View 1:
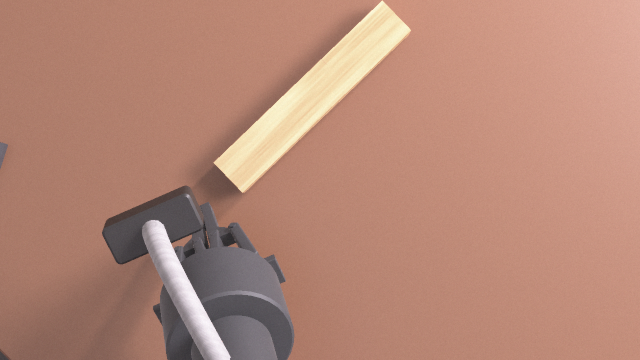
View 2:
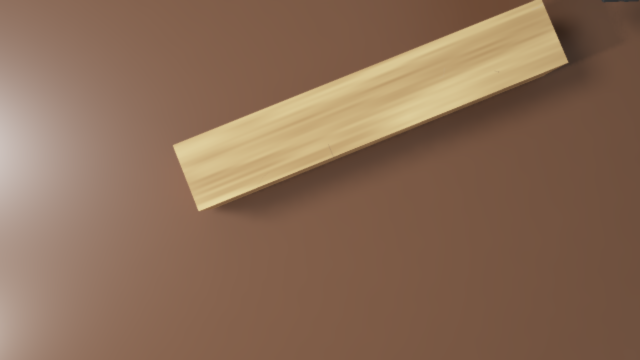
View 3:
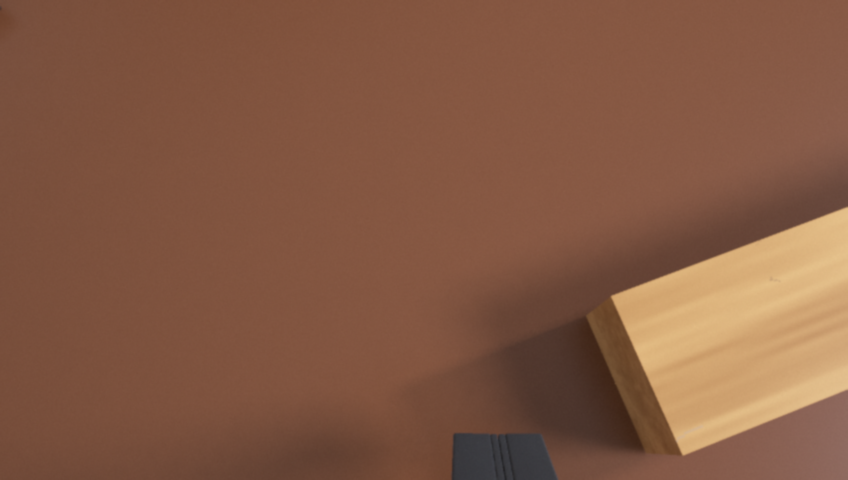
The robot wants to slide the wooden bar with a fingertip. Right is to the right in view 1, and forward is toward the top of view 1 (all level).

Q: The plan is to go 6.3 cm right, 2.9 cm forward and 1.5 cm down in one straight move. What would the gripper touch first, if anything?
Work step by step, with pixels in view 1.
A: Path of the gripper's tip: (201, 211) to (286, 172)
Height above the table: 2.2 cm to 0.7 cm
After 2.5 cm, a finger hits the wooden bar at (239, 188).
Answer: The wooden bar
